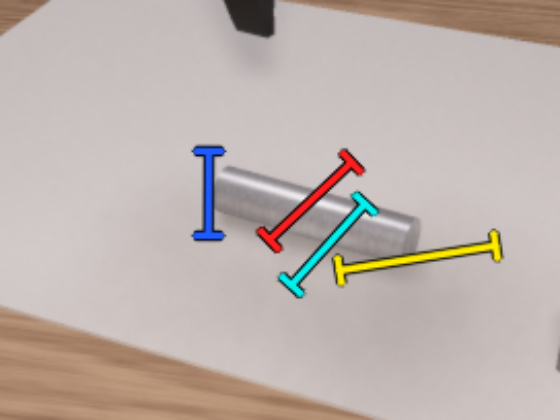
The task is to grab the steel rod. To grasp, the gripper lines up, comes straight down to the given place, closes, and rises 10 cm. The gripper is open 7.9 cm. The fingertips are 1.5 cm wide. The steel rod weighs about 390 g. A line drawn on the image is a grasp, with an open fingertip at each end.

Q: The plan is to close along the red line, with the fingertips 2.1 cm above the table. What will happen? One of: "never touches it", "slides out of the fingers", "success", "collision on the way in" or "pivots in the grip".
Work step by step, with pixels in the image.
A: Open fingertips: (269, 239) and (351, 162)
Way in: clear.
The fingers overlap it by 0.3 cm from their tips.
They meet a corner or a slope.
That's too steep for friction to hold.
Answer: slides out of the fingers
